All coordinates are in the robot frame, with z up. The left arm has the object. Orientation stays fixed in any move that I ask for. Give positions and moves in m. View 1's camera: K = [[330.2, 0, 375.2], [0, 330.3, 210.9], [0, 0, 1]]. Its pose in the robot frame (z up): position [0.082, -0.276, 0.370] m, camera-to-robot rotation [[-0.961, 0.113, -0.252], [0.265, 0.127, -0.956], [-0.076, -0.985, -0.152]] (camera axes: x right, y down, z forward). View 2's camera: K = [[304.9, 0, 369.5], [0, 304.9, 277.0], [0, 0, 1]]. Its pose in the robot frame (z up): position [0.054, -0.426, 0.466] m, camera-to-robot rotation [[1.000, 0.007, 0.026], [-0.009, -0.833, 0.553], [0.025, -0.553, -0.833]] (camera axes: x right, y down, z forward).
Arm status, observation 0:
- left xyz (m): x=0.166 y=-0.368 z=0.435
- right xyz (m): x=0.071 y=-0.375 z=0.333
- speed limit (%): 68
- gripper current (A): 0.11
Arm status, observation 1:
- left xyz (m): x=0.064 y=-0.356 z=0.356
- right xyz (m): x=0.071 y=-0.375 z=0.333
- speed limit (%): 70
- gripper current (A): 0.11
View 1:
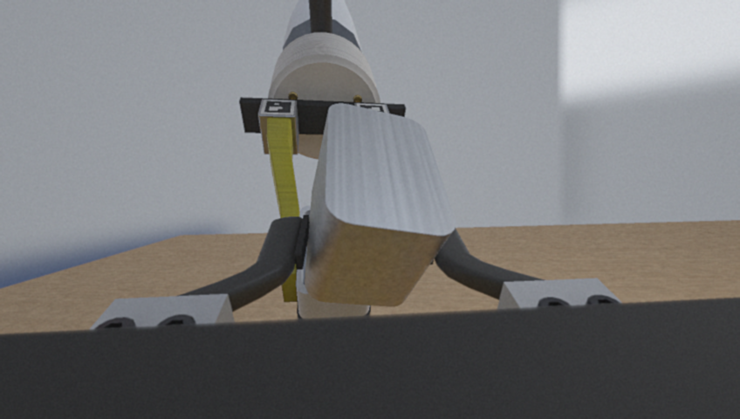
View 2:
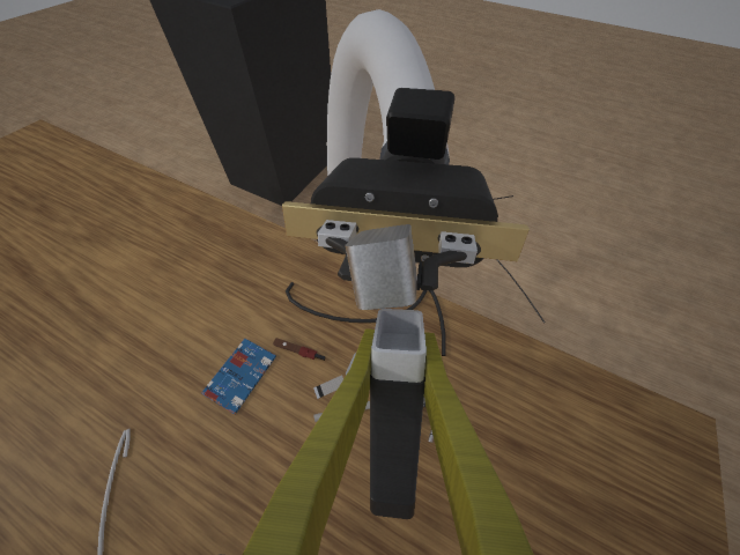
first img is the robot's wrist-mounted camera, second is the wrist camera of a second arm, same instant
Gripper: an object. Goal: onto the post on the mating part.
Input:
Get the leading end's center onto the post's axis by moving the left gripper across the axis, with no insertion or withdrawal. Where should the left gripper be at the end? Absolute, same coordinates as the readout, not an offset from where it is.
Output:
x=0.068 y=-0.364 z=0.362
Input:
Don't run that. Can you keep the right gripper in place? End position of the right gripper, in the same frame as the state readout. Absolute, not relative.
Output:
x=0.071 y=-0.375 z=0.333
